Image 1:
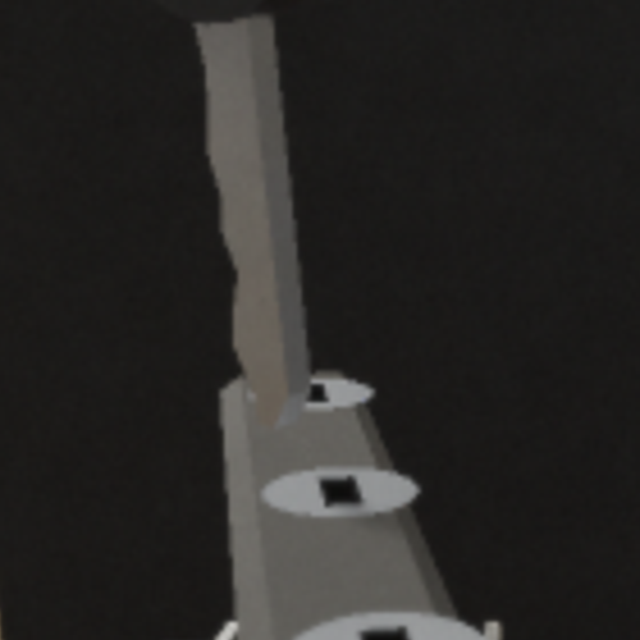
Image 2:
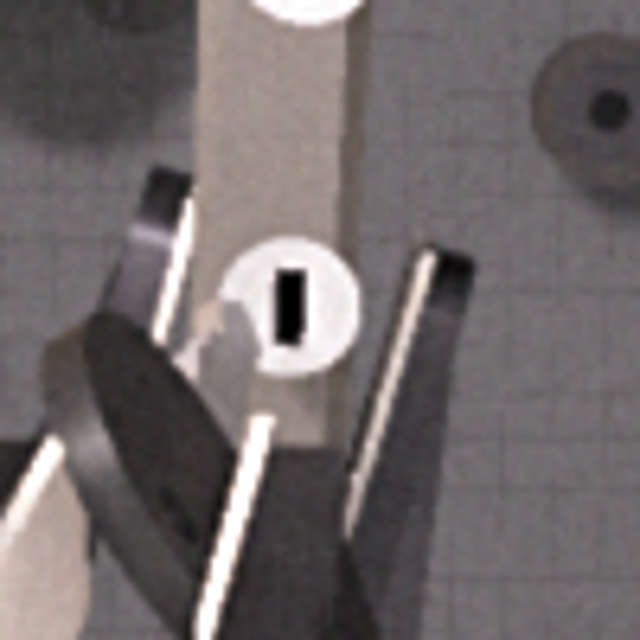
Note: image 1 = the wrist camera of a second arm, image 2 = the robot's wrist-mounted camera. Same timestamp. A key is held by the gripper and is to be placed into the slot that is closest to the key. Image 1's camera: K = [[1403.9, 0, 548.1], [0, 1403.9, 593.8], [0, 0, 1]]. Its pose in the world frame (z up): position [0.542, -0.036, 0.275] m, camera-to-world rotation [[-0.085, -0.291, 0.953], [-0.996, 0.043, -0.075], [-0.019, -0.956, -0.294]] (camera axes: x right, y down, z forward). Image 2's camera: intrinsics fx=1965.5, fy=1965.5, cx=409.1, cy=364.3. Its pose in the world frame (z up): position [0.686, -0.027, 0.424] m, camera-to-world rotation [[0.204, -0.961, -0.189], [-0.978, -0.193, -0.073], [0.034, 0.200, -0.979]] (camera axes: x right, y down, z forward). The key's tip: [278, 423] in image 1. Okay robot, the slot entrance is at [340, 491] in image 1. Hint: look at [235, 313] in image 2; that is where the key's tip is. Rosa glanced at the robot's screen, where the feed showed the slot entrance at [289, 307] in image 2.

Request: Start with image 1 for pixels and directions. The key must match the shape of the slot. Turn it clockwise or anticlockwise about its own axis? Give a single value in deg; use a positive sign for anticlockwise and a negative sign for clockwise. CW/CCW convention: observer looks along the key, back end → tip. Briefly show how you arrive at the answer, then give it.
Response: Across its tip, its midline runs from [266, 426] to [289, 419]
Matched to the slot, that would run from [263, 424] to [292, 421]
So it's rolled about 34° anticlockwise
Answer: -34
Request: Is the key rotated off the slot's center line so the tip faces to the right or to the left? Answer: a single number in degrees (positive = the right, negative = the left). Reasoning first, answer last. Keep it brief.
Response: Tip at [278, 423]
20 mm back along its center line: [247, 163]
If it were straight, that would be at [263, 163]
The difference has a component of 15.9 px to the left
At about 13.67 px/mm, that's 15.9 / 13.67 = 1.2 mm
Its back end leans asin(1.2 / 20) = 3° that way, so its tip points to the right
Answer: +3
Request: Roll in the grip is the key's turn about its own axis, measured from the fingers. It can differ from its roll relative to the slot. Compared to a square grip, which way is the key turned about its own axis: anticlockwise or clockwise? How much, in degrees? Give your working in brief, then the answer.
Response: Across its tip, its midline runs from [266, 426] to [289, 419]
Square in the fingers, that would run from [263, 424] to [292, 421]
So it's rolled about 32° anticlockwise
Answer: anticlockwise, 32°
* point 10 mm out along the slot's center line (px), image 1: [335, 371]
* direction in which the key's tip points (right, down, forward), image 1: [0.04, 0.92, 0.40]
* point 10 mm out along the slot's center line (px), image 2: [287, 339]
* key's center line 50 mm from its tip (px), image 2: [156, 531]
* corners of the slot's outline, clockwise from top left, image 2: [274, 266], [308, 268], [304, 348], [270, 346]
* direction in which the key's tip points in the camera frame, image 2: [0.01, -0.30, 0.96]
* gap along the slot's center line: 5.8 mm
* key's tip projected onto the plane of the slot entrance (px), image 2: [237, 296]
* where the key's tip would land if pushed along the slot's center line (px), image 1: [281, 491]
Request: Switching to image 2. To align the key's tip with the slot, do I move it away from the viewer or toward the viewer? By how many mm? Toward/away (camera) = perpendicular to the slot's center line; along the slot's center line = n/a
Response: away, 0.6 mm
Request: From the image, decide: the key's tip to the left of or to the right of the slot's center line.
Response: left
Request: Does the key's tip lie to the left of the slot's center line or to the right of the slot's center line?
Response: left
